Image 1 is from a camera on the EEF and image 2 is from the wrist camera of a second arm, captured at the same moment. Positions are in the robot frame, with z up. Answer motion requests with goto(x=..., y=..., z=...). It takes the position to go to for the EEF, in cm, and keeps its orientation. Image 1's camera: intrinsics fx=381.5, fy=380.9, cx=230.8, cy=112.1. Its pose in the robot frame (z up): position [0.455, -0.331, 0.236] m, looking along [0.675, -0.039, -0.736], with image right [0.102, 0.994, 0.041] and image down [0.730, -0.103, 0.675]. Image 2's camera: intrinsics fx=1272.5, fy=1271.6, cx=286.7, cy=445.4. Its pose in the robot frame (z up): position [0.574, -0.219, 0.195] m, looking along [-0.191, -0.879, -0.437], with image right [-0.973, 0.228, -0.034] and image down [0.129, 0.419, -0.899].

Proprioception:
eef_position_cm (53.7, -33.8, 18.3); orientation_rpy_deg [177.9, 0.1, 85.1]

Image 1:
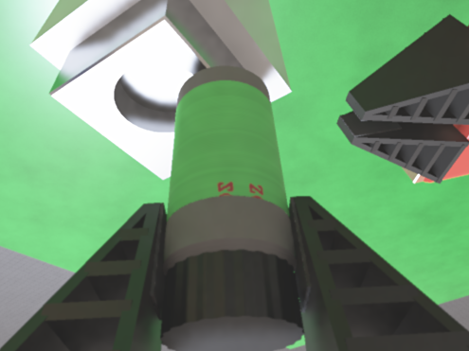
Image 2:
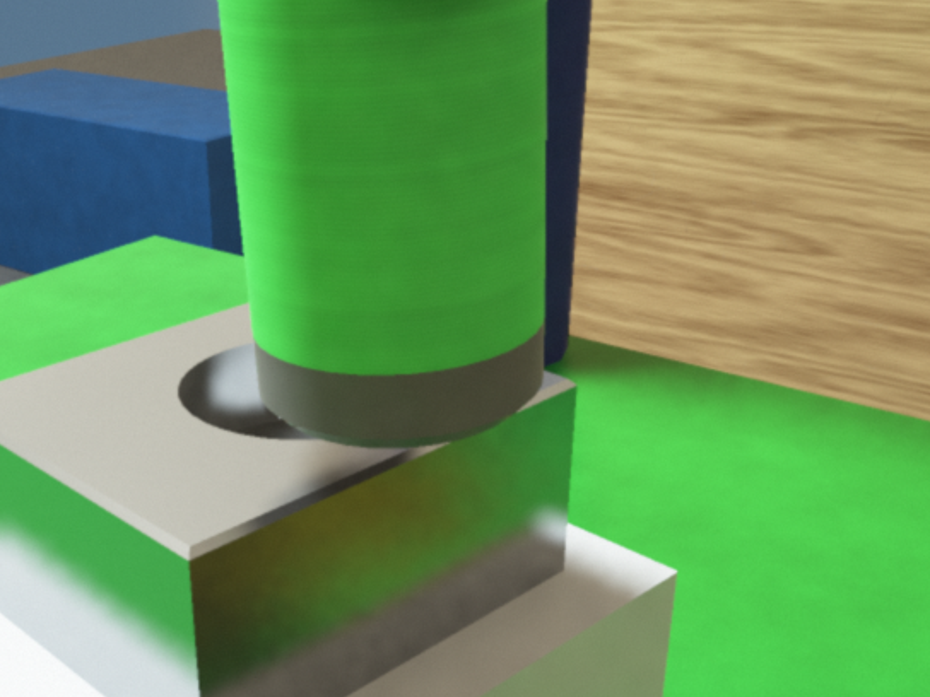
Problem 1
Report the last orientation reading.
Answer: [177.9, 0.1, 85.1]

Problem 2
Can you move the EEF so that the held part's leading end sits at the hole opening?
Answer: goto(x=54.2, y=-36.1, z=17.6)
